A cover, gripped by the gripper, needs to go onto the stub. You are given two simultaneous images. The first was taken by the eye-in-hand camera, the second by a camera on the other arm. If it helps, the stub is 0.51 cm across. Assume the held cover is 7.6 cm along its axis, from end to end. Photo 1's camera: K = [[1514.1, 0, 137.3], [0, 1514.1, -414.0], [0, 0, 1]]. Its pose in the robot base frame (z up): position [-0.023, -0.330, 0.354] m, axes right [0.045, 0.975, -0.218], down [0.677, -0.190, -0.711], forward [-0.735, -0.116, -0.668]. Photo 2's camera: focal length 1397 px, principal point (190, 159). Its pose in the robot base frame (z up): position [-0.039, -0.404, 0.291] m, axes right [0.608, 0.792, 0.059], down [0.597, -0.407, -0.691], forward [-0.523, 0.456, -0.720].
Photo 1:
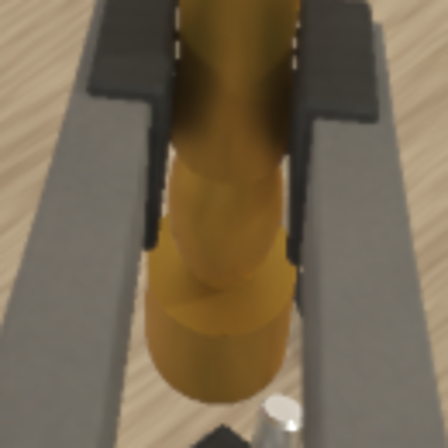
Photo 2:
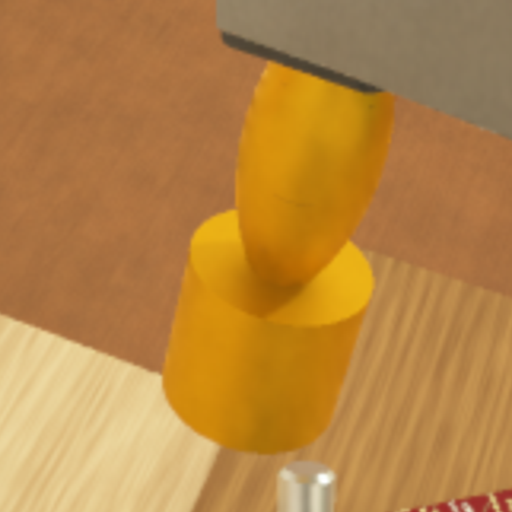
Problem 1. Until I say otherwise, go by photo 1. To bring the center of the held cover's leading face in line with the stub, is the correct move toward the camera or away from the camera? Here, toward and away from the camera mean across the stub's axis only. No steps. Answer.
Away
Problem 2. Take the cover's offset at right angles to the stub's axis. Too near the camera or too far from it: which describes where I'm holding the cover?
Too near the camera.
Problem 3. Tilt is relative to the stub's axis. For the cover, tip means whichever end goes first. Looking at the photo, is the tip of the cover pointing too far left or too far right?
It's pointing too far right.
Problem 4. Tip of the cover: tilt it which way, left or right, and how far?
3° to the left
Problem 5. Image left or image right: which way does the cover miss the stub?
Image left
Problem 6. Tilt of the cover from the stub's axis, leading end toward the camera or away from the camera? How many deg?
Away, 28°
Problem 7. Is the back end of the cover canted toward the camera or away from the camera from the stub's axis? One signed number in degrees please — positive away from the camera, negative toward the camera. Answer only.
-28
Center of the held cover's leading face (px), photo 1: (216, 333)
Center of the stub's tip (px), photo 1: (282, 408)
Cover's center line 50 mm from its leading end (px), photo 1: (236, 33)
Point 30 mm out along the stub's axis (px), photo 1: (338, 153)
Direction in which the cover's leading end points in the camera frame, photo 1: [0.00, 0.80, 0.60]
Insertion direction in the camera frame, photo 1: [-0.17, 0.97, 0.18]
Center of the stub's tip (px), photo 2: (307, 468)
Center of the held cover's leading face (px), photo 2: (247, 392)
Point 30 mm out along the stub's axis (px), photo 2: (320, 137)
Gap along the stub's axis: 9 mm
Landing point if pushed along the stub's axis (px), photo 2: (244, 493)
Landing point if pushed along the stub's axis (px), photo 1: (200, 407)
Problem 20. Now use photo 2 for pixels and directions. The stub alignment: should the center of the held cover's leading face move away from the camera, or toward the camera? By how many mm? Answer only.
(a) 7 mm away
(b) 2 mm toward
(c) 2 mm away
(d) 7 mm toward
a
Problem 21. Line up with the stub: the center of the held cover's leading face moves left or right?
Right
